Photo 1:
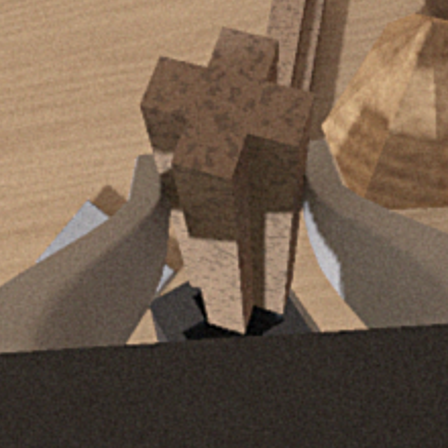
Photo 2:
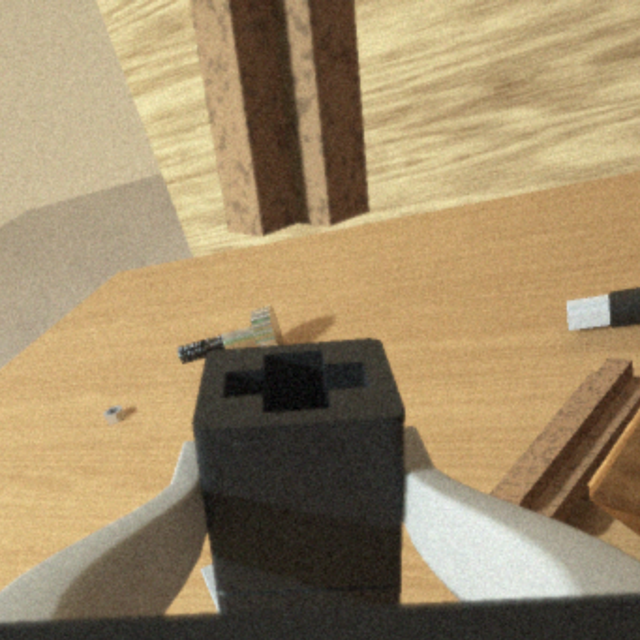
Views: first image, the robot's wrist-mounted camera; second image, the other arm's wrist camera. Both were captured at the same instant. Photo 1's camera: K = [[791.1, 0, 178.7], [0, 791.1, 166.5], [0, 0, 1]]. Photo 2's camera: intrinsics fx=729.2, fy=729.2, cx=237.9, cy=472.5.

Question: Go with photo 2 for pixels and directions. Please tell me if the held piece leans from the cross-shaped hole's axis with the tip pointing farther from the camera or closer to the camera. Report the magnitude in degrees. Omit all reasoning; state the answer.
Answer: 0 degrees
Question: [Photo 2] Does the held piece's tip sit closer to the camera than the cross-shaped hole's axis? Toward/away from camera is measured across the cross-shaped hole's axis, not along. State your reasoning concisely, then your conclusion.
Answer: Photo 2: tip at (298, 214), cross-shaped hole at (294, 379)
Photo 1: tip at (241, 282), cross-shaped hole at (233, 326)
Let g be the gap along the axis, d the offset away from photo 2's camera, and s the offset to the right in photo 2
s ≈ 2.0 mm
In photo 2 it looks 22.7 mm out along the axis: 0.91 g + 0.4 d = 22.7
In photo 1 it looks 8.9 mm out along the axis: 0.27 g + 0.78 d + 0.56 s = 8.9
Solving: g = 24.3 mm, d = 1.6 mm
Final answer: No
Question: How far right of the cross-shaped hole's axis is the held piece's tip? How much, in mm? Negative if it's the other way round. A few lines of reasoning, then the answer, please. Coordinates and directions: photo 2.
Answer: Tip at (298, 214), cross-shaped hole at (294, 379)
Gap along the axis ≈ 24.2 mm
Pushed straight in, it lands at (307, 374)
Its miss has a component of 12.8 px right
Scale that way ≈ 6.43 px/mm
Offset = 12.8 / 6.43 = 2.0 mm
Final answer: +2.0
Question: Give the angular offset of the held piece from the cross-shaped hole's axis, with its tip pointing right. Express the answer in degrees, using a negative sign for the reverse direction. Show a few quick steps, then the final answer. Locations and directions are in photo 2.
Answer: Tip at (298, 214)
20 mm back along its center line: (279, 51)
If it were straight, that would be at (290, 50)
The difference has a component of 10.9 px left
At about 7.99 px/mm, that's 10.9 / 7.99 = 1.4 mm
Its rear end leans asin(1.4 / 20) = 4° that way, so its tip points right
Final answer: +4
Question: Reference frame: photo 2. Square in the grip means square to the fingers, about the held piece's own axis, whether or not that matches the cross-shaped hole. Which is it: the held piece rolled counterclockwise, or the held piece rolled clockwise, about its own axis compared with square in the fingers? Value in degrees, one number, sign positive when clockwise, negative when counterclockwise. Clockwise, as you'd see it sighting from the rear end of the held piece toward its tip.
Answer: +22
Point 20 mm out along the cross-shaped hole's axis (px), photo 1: (236, 299)
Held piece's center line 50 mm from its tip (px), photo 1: (233, 185)
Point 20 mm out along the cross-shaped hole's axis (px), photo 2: (286, 249)
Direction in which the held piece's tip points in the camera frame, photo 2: [0.17, 0.85, 0.51]
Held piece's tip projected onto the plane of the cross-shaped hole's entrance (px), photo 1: (237, 316)
